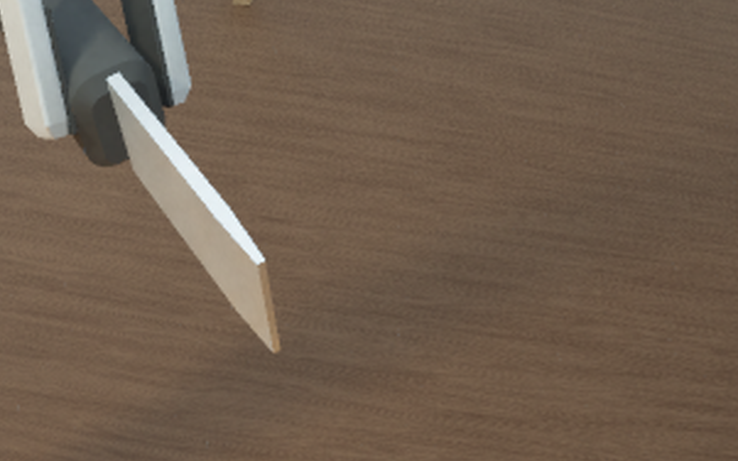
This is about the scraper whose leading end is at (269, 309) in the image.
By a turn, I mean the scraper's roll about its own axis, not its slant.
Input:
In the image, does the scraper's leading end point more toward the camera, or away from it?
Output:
Toward

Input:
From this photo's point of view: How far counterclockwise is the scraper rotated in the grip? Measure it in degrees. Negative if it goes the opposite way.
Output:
16

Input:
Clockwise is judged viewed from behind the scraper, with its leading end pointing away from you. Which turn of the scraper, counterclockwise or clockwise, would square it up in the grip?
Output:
Counterclockwise

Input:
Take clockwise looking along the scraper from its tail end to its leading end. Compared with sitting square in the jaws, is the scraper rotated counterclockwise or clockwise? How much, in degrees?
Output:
16° clockwise

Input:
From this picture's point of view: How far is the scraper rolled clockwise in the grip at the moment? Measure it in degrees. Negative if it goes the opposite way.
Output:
-16
